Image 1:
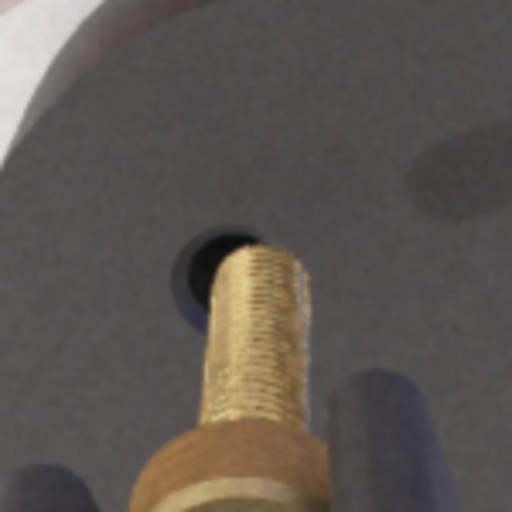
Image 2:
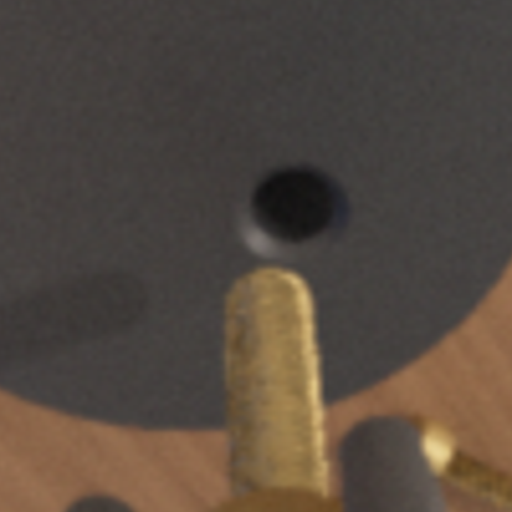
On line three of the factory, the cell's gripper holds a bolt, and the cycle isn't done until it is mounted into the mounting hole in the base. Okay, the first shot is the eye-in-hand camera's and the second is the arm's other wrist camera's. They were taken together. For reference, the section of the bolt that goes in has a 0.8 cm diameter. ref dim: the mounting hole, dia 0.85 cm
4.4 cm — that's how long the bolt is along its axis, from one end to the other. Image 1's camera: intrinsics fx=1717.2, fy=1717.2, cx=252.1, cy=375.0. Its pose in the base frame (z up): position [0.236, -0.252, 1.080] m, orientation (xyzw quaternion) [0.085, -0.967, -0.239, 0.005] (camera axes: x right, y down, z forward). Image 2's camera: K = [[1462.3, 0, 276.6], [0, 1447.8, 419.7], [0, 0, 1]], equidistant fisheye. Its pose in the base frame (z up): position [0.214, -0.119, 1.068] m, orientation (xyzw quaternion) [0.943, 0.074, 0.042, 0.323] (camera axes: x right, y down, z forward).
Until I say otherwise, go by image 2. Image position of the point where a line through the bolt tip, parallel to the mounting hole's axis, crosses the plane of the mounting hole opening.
[266, 250]
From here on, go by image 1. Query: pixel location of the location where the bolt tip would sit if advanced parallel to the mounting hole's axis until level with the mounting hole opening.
[265, 240]
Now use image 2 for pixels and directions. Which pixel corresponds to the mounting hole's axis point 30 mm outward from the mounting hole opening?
[307, 394]
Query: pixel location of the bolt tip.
[268, 302]
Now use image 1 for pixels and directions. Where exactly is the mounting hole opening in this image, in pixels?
[234, 284]
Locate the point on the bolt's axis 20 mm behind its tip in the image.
[255, 403]
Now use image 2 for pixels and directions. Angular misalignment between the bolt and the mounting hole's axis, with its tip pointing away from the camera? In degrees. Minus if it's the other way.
0
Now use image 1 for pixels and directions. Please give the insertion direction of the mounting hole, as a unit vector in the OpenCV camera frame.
[0.03, -0.46, 0.89]
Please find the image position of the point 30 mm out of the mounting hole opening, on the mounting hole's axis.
[218, 456]
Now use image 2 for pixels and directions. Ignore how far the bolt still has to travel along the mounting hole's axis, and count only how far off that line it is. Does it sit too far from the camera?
Yes.
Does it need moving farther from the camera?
No.
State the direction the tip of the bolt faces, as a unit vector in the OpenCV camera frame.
[-0.03, -0.61, 0.79]
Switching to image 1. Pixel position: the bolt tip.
[262, 286]
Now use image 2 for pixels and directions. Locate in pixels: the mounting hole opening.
[292, 214]
